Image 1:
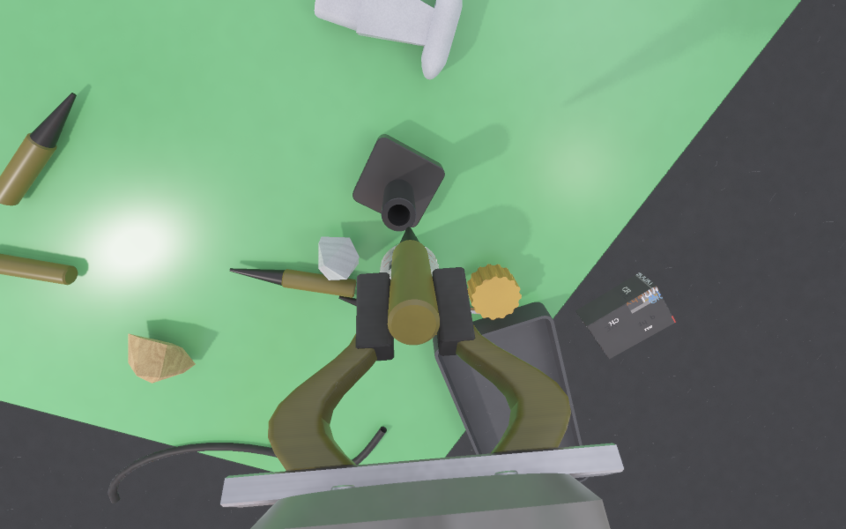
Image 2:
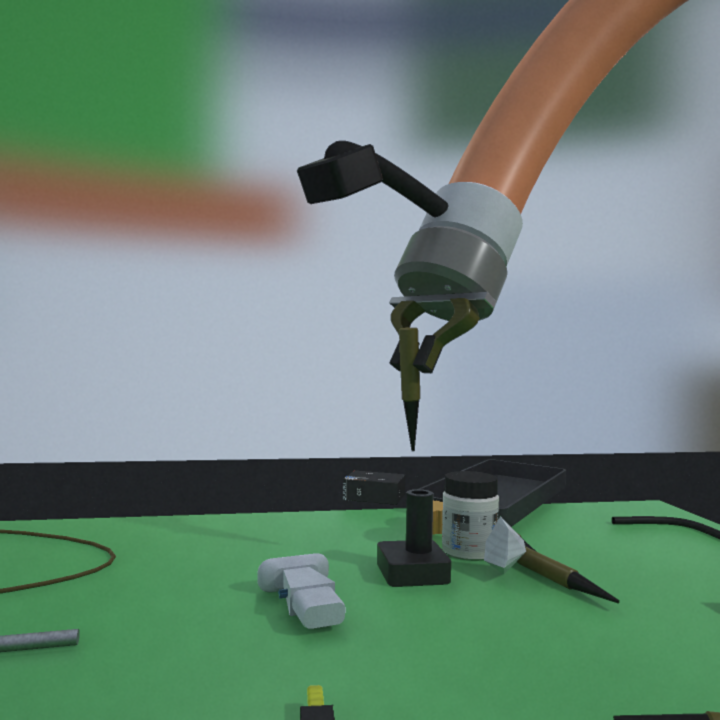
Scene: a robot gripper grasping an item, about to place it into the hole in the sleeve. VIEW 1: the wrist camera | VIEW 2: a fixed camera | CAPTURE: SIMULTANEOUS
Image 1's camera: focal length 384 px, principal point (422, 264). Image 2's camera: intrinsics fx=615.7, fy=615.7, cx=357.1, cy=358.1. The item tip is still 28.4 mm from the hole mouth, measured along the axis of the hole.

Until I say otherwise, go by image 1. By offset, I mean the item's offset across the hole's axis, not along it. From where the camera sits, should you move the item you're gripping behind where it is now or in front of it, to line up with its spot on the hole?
Behind
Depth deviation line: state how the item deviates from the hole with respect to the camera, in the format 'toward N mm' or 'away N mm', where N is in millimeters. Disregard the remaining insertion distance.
toward 3.1 mm
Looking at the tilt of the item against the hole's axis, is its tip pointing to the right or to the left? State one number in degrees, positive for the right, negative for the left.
0
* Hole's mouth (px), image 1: (398, 215)
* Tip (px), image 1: (408, 229)
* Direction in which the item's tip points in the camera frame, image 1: [-0.05, -0.36, 0.93]
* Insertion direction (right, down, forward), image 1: [-0.06, -0.44, 0.89]
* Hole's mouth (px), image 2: (420, 492)
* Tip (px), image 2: (413, 451)
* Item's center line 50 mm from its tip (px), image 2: (410, 379)
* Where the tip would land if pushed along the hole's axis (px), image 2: (412, 491)
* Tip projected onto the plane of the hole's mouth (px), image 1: (407, 209)
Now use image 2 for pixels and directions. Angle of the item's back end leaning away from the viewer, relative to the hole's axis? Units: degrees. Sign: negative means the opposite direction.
-4
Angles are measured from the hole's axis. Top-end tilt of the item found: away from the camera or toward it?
The top end is tilted 4° toward the camera.
